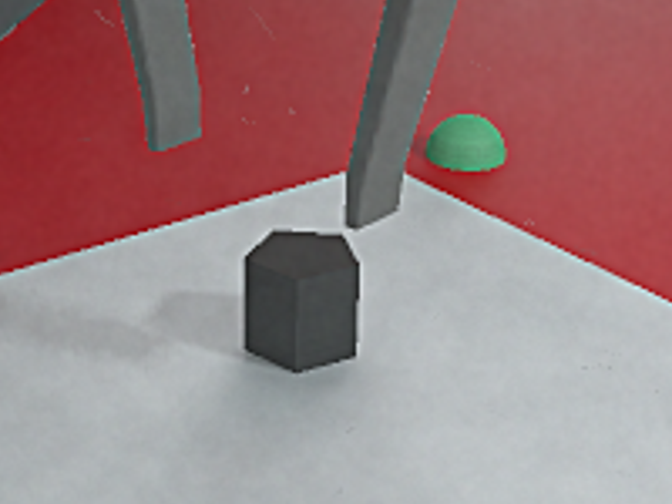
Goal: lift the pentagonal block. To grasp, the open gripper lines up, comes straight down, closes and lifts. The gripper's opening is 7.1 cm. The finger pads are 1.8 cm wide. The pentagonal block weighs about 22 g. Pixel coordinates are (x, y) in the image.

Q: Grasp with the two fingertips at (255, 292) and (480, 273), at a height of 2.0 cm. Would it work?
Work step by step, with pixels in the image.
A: Way in: a finger hits the pentagonal block at (251, 251).
Answer: No
